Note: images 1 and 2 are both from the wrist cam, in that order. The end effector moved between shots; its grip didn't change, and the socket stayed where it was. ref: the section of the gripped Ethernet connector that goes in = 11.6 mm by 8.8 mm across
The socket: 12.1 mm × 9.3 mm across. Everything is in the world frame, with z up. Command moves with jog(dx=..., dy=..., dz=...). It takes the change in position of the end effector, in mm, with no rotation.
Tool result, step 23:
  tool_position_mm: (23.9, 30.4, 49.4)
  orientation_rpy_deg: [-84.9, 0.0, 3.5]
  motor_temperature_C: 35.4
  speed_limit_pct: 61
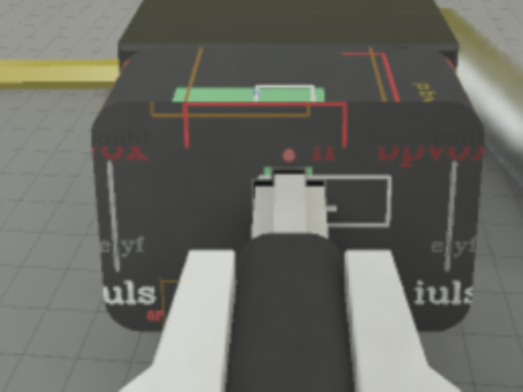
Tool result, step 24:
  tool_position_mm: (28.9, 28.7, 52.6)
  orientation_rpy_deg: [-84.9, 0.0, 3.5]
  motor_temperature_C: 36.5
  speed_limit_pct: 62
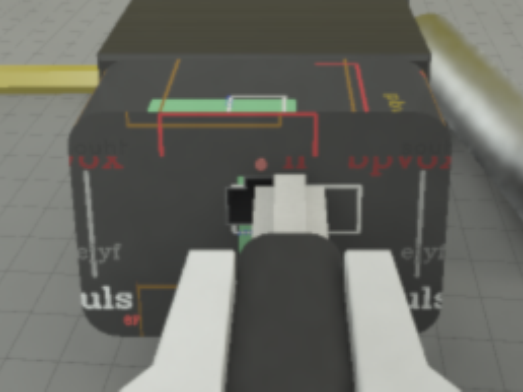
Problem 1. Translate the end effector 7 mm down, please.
jog(dx=0.0, dy=0.0, dz=-7.0)
